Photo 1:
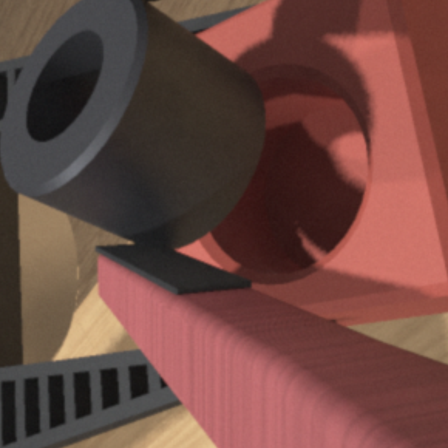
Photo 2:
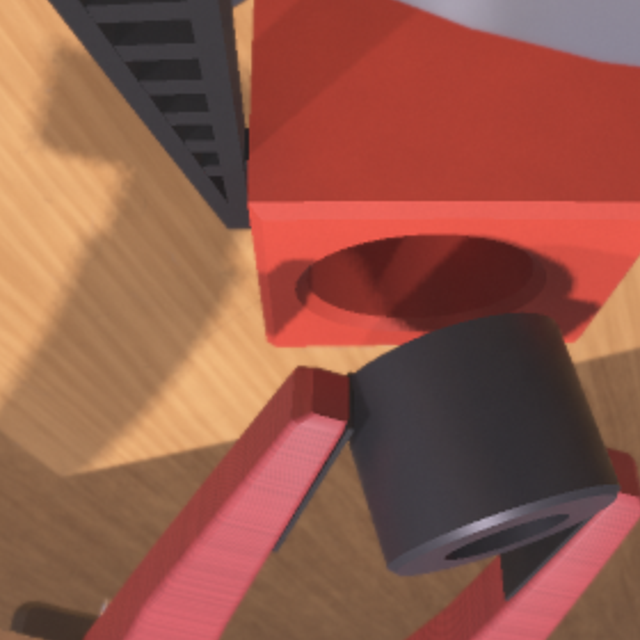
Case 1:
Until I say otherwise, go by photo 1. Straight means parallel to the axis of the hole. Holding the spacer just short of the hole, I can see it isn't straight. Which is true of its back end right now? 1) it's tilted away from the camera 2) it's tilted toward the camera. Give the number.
1
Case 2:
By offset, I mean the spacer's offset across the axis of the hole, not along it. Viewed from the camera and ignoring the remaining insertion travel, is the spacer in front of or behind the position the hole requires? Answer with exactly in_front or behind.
behind
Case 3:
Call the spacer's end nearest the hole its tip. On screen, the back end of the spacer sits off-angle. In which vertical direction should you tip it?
Down
